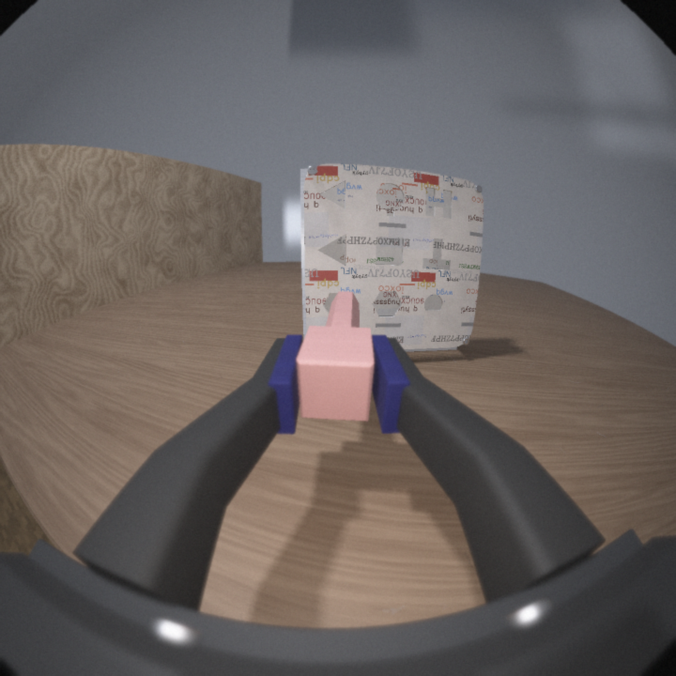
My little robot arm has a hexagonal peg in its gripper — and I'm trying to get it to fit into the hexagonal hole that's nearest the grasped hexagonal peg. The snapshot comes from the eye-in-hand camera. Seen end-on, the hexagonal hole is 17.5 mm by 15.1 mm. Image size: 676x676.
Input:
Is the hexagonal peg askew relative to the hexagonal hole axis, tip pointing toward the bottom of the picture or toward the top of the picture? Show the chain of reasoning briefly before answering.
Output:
Tip at [345, 303]
50 mm back along its center line: [341, 337]
If it were straight, that would be at [360, 327]
The difference has a component of 10.2 px toward the bottom of the picture
At about 2.1 px/mm, that's 10.2 / 2.1 = 4.9 mm
Its back end leans asin(4.9 / 50) = 6° that way, so its tip points toward the top of the picture
Answer: Up
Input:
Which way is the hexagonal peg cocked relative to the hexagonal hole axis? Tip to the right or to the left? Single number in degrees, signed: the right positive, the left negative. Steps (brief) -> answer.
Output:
Tip at [345, 303]
50 mm back along its center line: [341, 337]
If it were straight, that would be at [360, 327]
The difference has a component of 18.7 px to the left
At about 2.19 px/mm, that's 18.7 / 2.19 = 8.5 mm
Its back end leans asin(8.5 / 50) = 10° that way, so its tip points to the right
Answer: +10
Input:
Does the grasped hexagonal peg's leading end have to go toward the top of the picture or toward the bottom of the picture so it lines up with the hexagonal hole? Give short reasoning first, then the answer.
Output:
Tip at [345, 303], hexagonal hole at [336, 304]
Gap along the axis ≈ 23.7 mm
Pushed straight in, it lands at [340, 295]
Its miss has a component of 9.1 px toward the top of the picture
Scale that way ≈ 1.39 px/mm
Offset = 9.1 / 1.39 = 6.5 mm
Answer: Down
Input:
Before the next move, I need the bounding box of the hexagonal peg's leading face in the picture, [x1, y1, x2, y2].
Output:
[332, 291, 358, 314]
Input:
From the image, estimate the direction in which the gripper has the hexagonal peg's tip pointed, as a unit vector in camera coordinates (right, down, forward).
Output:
[0.09, -0.46, 0.89]
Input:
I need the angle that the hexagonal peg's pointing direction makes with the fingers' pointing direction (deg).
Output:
7 degrees
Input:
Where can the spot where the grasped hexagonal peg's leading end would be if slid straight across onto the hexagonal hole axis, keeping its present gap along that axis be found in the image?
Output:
[340, 313]
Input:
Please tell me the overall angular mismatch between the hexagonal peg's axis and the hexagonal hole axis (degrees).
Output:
11 degrees
